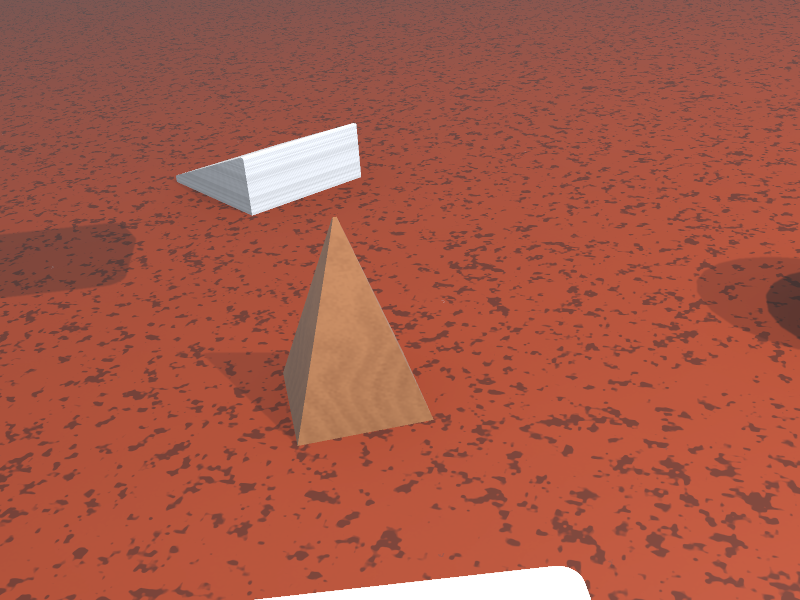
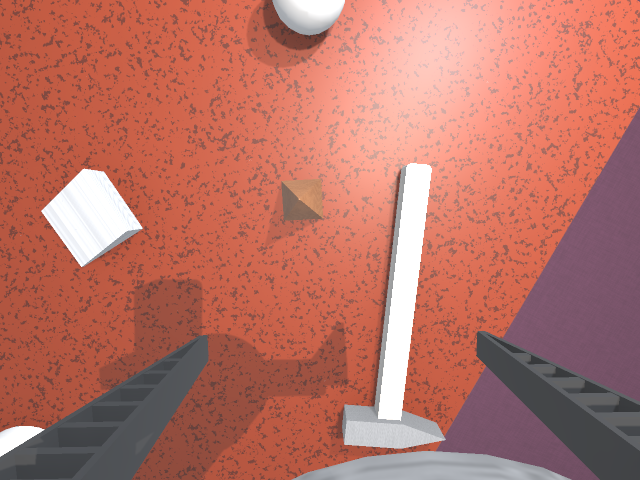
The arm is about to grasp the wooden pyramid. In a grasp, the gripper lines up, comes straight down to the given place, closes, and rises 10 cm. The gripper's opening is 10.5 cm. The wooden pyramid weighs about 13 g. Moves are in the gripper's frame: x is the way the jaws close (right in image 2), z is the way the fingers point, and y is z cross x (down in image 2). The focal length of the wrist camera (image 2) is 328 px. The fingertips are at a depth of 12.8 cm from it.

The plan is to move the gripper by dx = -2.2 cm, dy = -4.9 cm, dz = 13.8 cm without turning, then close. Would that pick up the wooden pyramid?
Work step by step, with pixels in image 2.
Open fingertips: (233, 212) and (366, 210)
Their height above the table: 3.0 cm
Way in: clear.
The fingers overlap it by 1.0 cm from their tips.
Width at the pads: 1.4 cm
Once gripped, the pads press on it about 20° from head-on.
Weight: about 13 g
Center of mass: (301, 199), 0.6 cm horizontally from the middle of where it's gripped
The pads can hold that.
Answer: Yes

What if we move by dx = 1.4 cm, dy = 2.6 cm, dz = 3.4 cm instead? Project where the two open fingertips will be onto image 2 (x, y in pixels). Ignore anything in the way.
(261, 367) and (469, 363)

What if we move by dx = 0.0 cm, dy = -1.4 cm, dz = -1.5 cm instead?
(191, 328) and (499, 323)

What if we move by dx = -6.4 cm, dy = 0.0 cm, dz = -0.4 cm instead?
(32, 355) and (314, 351)

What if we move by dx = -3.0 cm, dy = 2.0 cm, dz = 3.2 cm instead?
(169, 359) and (383, 356)
